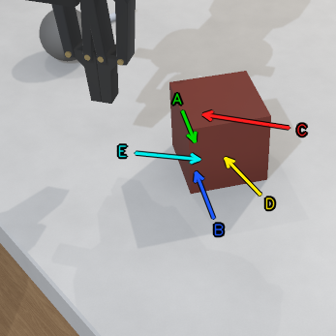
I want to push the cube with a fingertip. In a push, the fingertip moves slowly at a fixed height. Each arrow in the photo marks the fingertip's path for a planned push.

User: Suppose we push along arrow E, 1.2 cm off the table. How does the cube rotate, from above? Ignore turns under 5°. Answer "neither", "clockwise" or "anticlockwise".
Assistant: anticlockwise
